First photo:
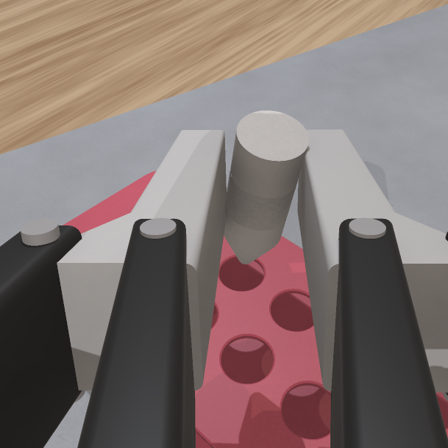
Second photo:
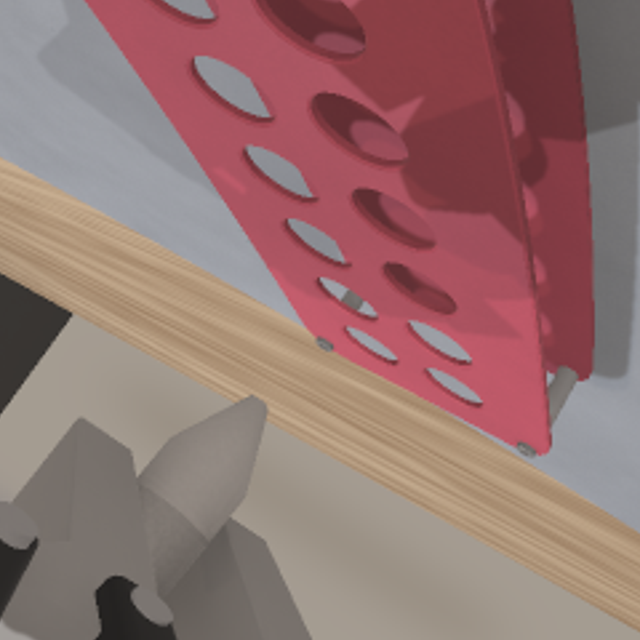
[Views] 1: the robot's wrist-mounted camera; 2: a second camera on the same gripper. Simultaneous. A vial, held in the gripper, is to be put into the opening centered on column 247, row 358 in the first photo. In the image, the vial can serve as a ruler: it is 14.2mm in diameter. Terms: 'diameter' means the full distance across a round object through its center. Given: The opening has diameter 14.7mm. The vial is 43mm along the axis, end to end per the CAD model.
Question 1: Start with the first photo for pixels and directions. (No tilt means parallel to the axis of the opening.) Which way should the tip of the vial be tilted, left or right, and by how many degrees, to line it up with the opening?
Right, 7 degrees

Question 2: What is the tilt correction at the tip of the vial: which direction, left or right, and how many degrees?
Right, 7°

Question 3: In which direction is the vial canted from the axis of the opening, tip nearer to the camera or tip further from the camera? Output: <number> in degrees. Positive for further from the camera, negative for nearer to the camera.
8

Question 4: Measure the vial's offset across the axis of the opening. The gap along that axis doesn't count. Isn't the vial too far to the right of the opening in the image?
No

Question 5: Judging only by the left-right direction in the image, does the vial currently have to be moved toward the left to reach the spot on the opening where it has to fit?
No

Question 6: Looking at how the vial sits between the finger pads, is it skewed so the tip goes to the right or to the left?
Left

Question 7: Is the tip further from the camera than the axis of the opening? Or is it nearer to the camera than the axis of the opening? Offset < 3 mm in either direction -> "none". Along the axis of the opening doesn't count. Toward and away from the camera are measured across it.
Further

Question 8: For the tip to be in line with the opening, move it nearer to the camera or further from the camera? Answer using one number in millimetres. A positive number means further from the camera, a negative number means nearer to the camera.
-8
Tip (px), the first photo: [245, 258]
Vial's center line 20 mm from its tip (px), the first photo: [256, 208]
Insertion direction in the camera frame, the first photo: [-0.01, 0.78, 0.63]
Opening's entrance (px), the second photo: [392, 221]
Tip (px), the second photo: [259, 402]
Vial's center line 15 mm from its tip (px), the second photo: [197, 480]
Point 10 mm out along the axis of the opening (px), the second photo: [359, 275]
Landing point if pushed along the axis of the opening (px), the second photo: [372, 229]
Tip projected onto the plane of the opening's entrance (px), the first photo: [244, 334]

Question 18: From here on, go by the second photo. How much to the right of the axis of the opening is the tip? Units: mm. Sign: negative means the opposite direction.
-2

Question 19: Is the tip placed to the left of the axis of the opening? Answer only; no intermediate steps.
Yes

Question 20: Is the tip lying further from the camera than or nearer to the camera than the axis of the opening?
Further

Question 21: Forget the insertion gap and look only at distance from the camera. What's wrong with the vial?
Too far from the camera.
